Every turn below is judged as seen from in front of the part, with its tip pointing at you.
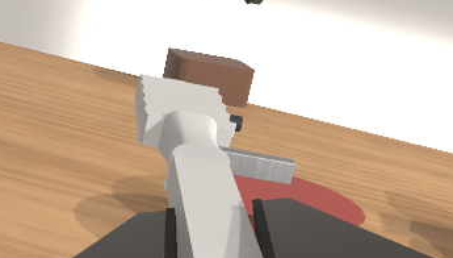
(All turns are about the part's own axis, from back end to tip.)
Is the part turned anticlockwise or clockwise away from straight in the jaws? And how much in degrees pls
anticlockwise, 18°

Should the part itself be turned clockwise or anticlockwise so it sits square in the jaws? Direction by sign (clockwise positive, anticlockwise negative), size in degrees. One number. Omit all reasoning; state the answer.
18
